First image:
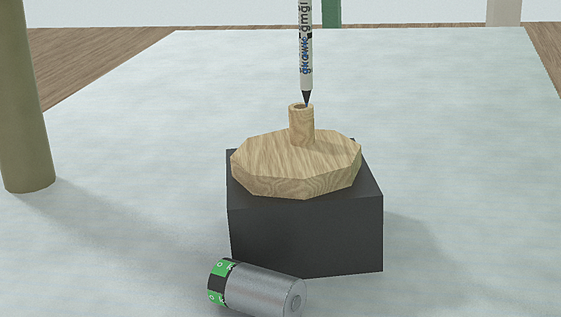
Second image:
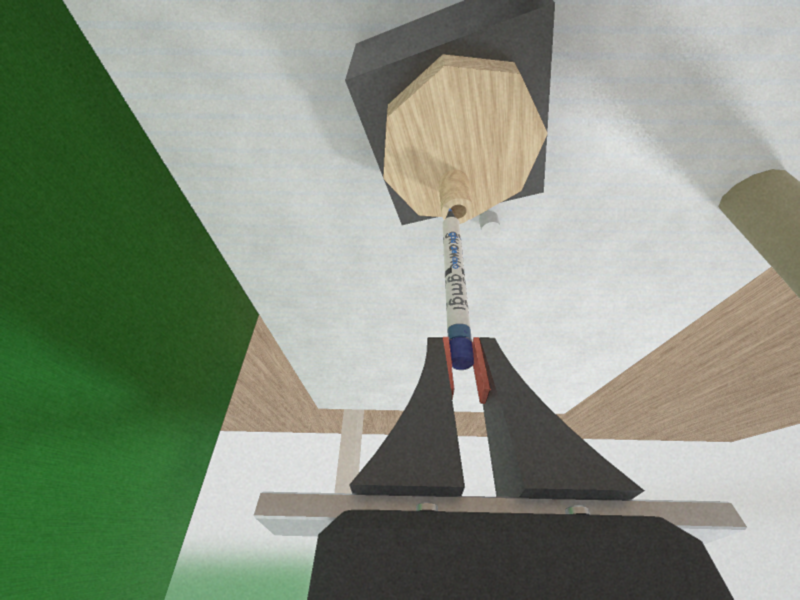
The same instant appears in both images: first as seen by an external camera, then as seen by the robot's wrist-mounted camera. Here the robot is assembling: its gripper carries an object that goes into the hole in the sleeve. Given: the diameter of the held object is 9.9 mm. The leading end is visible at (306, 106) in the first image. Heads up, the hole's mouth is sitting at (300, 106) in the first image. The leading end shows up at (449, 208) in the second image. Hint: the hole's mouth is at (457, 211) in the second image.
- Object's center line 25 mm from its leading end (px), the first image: (306, 76)
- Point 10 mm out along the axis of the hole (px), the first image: (300, 94)
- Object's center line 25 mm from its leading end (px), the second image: (451, 234)
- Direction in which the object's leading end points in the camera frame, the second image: [0.06, -0.75, 0.65]
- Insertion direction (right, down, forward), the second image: [0.02, -0.80, 0.59]
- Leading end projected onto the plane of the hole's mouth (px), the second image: (449, 208)
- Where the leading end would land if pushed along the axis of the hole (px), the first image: (306, 107)
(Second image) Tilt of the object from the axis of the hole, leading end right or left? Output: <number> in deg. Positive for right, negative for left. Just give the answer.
+1
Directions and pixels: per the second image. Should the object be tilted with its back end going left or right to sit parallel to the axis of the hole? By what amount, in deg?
1° right
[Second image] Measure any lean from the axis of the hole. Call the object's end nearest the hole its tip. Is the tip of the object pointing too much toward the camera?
No
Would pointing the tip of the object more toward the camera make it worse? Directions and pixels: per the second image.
No
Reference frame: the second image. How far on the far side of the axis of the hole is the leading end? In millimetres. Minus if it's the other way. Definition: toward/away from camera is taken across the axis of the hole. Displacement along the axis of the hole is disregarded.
-4.0
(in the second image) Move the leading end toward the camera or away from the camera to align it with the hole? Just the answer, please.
Away
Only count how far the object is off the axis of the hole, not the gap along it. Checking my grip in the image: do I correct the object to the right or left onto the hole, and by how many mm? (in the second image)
Right, 4.4 mm
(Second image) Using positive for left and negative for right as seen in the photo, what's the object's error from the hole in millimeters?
+4.4 mm
